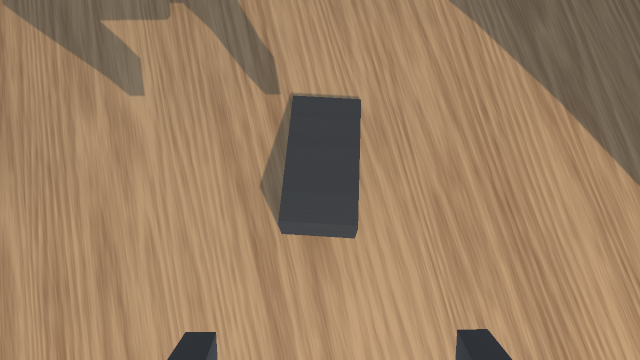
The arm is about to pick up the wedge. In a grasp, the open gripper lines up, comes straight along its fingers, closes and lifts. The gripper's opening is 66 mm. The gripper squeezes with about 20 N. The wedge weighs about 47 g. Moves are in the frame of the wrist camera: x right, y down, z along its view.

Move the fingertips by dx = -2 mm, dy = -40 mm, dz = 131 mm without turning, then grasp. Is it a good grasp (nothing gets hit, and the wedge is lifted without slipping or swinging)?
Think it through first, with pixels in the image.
Open fingertips: [263, 196] and [387, 195]
Their height above the table: 26 mm
Way in: clear.
The fingers overlap it by 3 mm from their tips.
Width at the pads: 41 mm
Once gripped, the pads press on it head-on.
Weight: about 47 g
Center of mass: [321, 178]
The pads can hold that.
Answer: Yes
